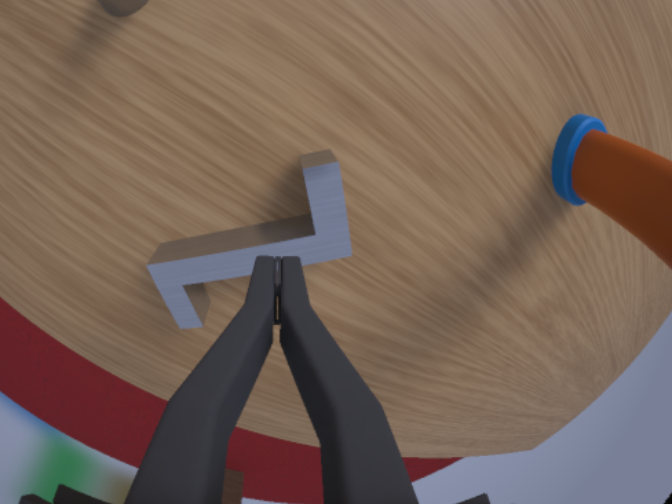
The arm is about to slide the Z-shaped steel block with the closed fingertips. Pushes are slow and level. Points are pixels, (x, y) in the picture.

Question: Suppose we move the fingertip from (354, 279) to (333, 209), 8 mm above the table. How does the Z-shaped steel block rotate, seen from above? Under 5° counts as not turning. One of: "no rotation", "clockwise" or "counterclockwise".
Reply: counterclockwise
